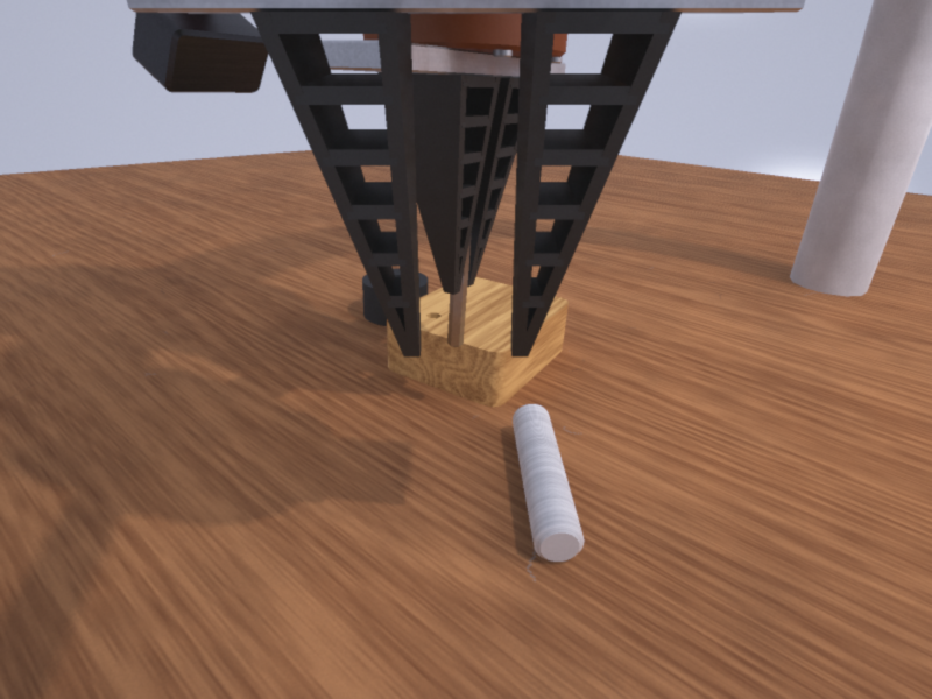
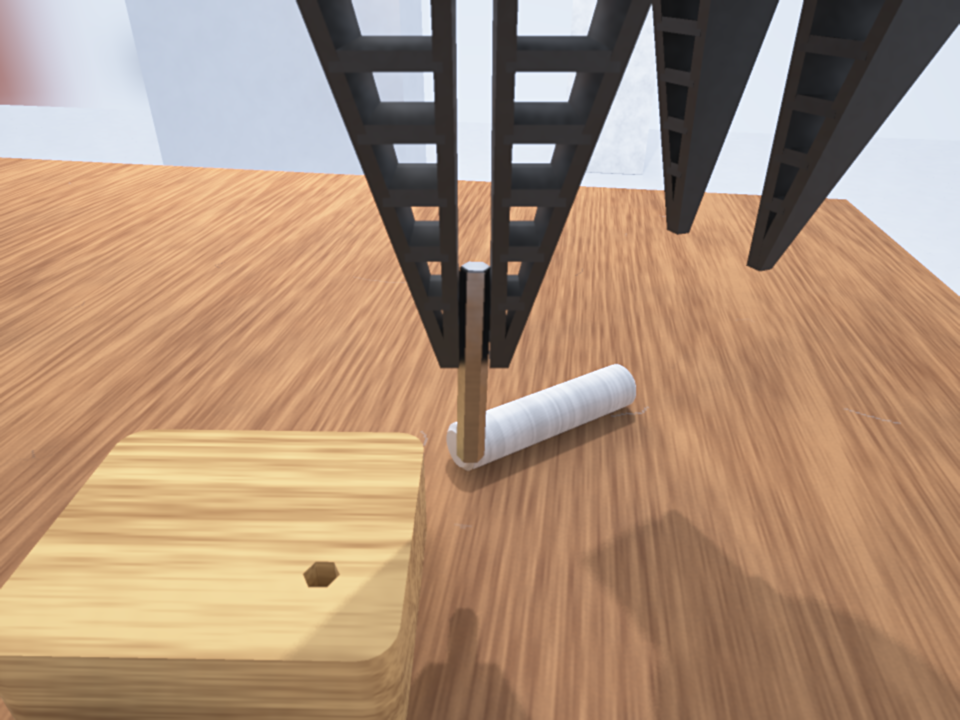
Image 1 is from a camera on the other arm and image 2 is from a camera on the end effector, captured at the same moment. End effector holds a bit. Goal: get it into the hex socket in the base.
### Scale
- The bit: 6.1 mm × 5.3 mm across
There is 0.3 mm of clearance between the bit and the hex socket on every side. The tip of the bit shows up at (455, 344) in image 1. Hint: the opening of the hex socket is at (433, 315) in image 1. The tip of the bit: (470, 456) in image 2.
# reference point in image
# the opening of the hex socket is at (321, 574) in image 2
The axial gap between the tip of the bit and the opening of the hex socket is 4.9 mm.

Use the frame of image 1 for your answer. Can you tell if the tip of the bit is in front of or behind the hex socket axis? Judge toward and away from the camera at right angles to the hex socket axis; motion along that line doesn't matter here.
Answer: In front
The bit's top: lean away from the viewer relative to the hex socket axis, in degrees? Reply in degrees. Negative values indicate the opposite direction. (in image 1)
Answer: -2.3
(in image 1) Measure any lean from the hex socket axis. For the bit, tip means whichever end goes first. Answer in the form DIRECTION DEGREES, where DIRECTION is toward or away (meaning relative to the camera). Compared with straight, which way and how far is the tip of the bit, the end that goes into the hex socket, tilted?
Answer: away 2.3
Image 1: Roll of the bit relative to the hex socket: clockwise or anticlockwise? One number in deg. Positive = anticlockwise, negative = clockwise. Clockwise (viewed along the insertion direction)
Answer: +0.8
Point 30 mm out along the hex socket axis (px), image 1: (434, 249)
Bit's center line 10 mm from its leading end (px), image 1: (456, 320)
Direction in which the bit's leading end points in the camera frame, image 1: [-0.07, 0.87, 0.48]
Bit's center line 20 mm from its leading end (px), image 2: (472, 376)
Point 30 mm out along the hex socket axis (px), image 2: (299, 444)
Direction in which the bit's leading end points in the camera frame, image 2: [-0.03, 0.88, 0.47]
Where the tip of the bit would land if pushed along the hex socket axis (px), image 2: (470, 473)
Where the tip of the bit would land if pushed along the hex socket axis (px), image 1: (454, 355)
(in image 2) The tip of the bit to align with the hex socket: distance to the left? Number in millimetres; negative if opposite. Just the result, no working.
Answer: +31
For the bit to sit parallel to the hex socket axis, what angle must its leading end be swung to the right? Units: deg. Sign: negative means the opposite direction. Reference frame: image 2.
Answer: +1.5
